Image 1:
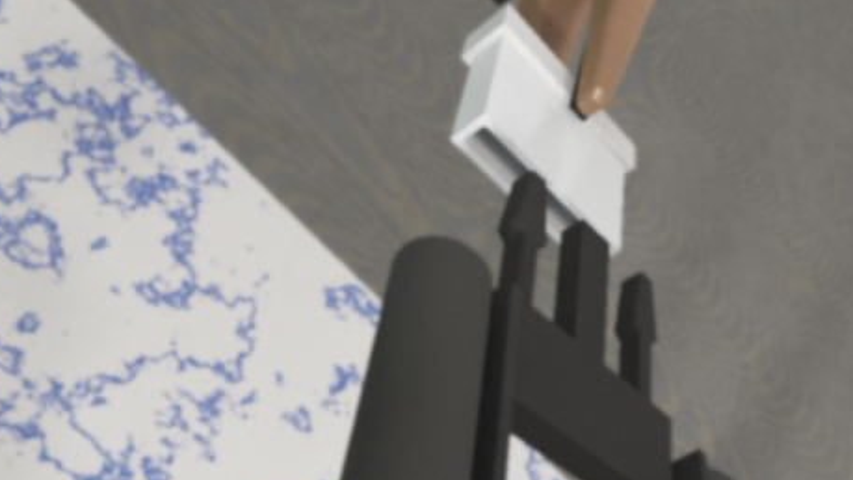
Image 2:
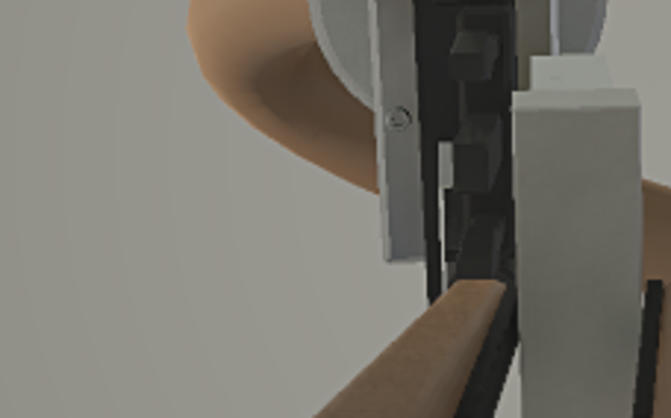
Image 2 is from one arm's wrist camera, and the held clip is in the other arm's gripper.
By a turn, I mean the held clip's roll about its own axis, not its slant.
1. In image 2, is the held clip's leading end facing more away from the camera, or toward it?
toward
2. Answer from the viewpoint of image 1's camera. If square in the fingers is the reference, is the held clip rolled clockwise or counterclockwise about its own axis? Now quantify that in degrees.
0 degrees
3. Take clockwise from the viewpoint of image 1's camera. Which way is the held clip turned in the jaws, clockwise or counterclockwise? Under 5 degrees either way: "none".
none
